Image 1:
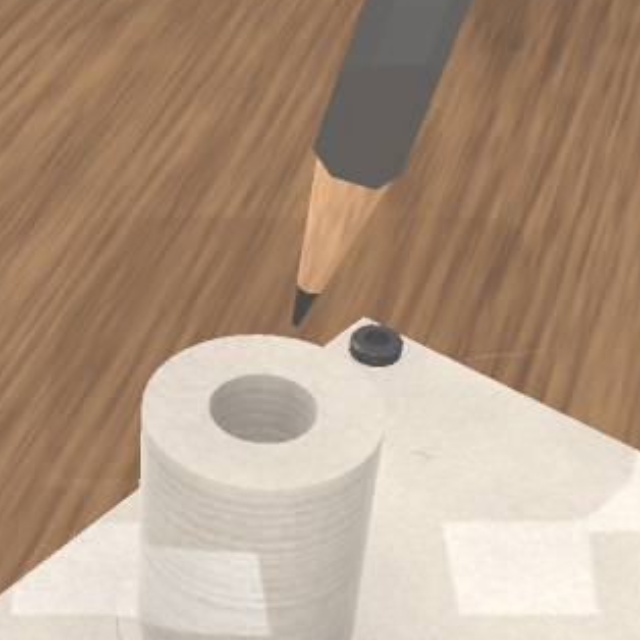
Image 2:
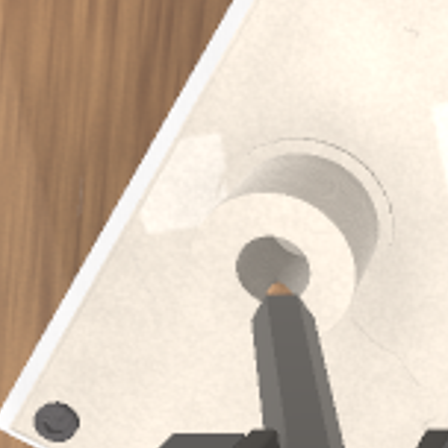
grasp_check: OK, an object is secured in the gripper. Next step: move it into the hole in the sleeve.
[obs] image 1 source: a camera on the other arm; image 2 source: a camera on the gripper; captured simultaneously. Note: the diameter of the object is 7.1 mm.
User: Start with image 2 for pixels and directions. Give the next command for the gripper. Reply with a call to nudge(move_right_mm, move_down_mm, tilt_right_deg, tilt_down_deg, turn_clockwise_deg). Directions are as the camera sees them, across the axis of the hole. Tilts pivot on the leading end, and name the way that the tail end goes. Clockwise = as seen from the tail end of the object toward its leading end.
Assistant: nudge(-2.1, 0.7, -12, -1, 0)
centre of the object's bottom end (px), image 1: [295, 323]
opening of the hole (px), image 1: [263, 408]
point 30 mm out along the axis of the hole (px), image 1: [290, 93]
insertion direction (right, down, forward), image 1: [-0.02, 0.73, 0.69]
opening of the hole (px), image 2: [273, 270]
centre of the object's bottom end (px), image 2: [276, 282]
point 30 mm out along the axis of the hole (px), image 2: [225, 340]
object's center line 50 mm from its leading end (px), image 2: [300, 418]
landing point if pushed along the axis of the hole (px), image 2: [288, 264]
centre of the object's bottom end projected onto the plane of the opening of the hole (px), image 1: [287, 404]
